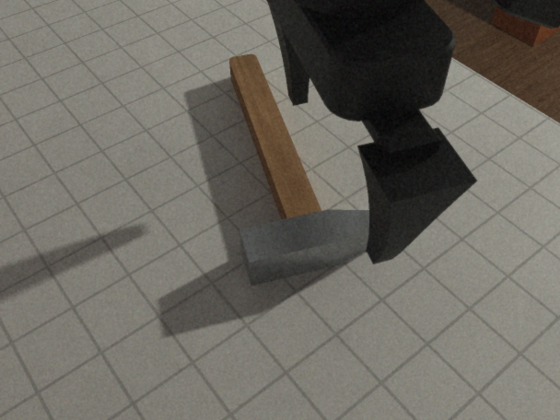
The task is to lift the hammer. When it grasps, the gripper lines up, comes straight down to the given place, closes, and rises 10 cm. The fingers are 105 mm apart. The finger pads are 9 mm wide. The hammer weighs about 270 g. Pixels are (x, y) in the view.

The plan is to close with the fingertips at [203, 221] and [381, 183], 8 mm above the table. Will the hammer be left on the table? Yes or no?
No
